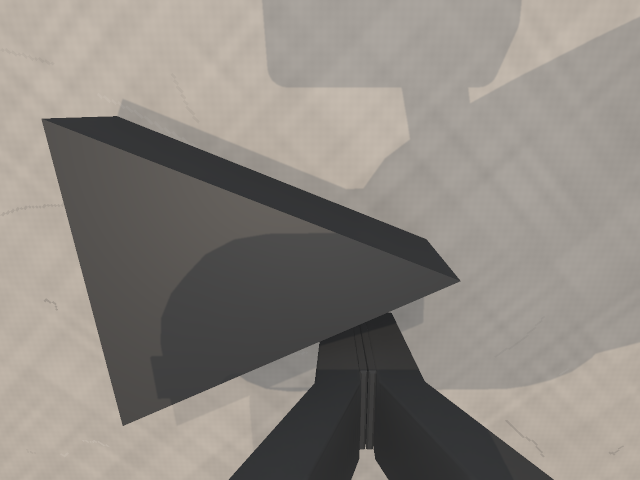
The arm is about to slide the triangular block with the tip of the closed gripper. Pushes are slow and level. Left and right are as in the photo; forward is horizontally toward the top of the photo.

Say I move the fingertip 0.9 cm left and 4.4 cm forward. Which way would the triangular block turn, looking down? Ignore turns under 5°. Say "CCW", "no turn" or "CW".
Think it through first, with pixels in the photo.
The push goes from [356, 347] to [325, 201].
In the photo, it goes mostly up.
The center of mass is at [226, 265]. Projected to the push's height, it's at [230, 257].
The push's line passes right of the center of mass.
Pushing up, right of the center of mass, turns it counterclockwise.
Answer: CCW
